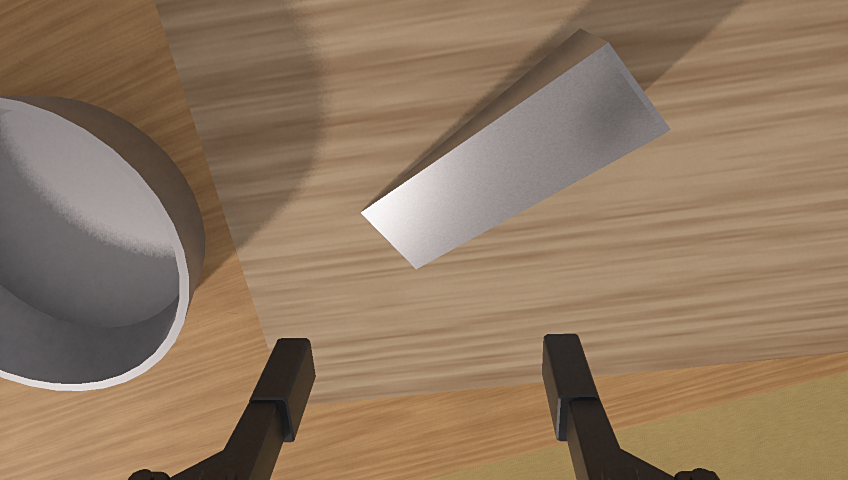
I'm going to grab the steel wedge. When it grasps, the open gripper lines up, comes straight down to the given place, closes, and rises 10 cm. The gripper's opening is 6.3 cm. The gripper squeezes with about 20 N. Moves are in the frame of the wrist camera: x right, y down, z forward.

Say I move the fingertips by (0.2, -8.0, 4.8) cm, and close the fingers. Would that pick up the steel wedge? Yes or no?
No
